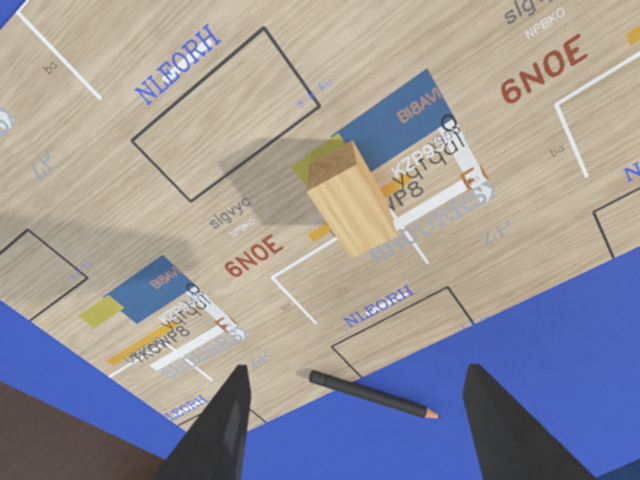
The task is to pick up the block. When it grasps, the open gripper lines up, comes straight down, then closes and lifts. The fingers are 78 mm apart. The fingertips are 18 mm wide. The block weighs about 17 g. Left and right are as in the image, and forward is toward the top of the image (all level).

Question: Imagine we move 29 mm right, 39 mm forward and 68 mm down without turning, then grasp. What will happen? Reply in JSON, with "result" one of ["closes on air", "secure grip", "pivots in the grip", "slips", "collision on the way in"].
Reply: {"result": "collision on the way in"}

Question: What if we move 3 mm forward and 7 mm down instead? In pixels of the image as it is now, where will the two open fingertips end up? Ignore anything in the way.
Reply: [251, 359] and [461, 358]

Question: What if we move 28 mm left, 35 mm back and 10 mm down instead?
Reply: [194, 416] and [377, 416]

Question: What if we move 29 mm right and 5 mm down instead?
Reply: [328, 369] and [539, 368]

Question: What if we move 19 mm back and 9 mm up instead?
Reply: [250, 433] and [463, 433]

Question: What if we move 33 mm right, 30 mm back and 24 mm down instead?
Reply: [337, 384] and [512, 383]

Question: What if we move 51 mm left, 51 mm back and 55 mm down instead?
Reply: [179, 361] and [323, 360]

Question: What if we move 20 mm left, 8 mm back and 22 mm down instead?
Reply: [211, 350] and [398, 349]
